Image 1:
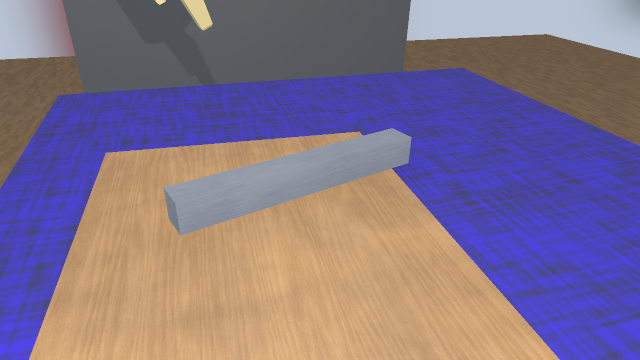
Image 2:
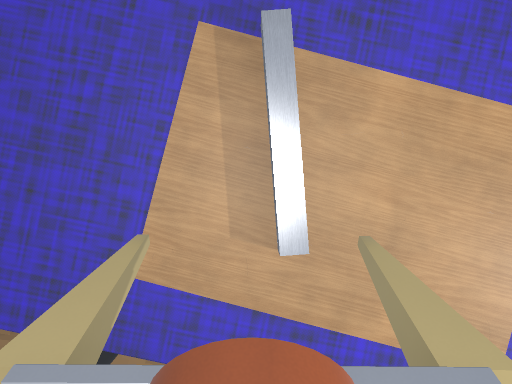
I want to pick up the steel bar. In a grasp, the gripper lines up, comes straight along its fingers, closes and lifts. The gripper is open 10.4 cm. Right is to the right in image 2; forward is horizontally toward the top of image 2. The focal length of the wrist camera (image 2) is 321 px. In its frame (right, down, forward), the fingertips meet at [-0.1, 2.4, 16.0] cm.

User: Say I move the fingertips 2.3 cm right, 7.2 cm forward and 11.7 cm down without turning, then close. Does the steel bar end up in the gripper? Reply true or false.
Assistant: true
